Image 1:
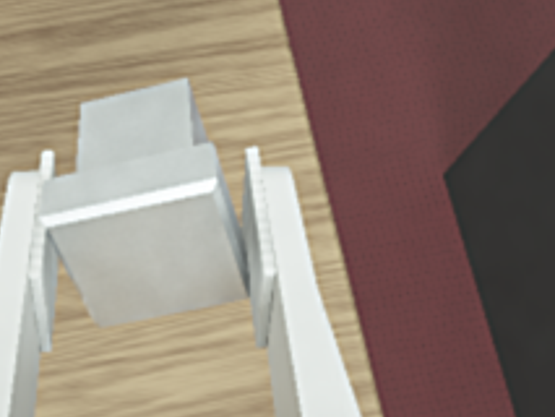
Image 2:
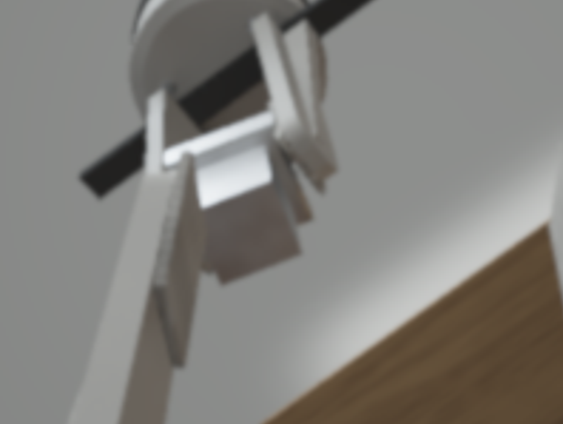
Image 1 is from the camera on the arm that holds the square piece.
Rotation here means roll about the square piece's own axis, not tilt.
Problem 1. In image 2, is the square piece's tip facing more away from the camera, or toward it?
toward
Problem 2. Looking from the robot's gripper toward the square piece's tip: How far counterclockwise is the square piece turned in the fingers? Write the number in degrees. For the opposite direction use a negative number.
16
